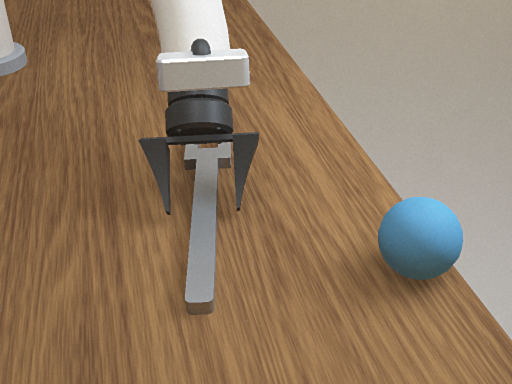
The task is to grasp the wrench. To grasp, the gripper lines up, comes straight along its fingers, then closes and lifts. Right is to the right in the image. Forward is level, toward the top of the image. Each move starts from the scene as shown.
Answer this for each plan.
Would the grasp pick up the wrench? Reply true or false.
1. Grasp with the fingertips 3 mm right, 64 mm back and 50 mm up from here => false
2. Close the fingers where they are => true
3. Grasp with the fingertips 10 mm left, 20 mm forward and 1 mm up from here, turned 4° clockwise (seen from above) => true
